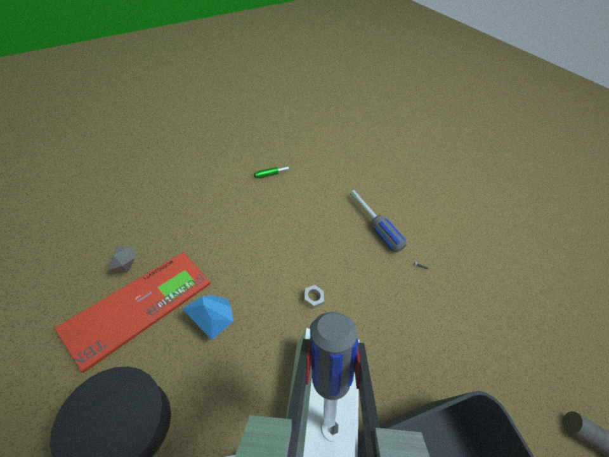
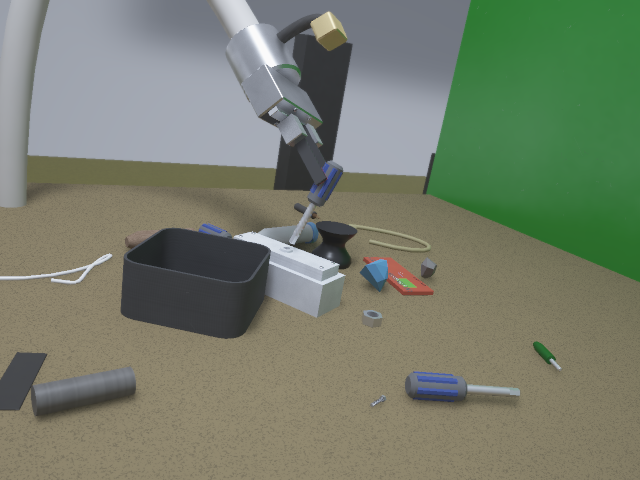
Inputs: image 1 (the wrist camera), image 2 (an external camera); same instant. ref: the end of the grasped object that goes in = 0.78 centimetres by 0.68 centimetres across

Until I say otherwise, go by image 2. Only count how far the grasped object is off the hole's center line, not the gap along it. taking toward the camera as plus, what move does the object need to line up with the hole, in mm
+2.2 mm
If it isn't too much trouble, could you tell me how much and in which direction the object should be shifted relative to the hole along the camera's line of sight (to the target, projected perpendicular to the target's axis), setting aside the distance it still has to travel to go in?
2.2 mm toward the camera
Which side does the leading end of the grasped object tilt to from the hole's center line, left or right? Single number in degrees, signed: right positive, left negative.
-20
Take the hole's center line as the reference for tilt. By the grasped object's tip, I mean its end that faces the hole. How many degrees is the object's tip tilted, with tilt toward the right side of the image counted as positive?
-20°
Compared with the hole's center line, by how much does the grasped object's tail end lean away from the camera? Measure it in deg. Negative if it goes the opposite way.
6
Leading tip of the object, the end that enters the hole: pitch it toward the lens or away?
Away
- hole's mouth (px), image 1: (332, 427)
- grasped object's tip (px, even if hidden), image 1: (329, 421)
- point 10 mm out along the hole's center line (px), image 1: (337, 426)
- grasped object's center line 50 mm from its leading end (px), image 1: (331, 382)
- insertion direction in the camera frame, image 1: [-0.22, 0.60, 0.77]
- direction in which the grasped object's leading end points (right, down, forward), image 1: [0.04, 0.81, 0.59]
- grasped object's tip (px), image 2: (291, 243)
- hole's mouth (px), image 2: (286, 248)
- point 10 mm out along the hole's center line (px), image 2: (288, 239)
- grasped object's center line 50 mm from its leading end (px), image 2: (313, 203)
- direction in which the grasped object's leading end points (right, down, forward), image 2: [-0.50, 0.85, 0.16]
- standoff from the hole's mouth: 5.8 mm
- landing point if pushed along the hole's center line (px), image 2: (290, 247)
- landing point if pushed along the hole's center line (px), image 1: (327, 422)
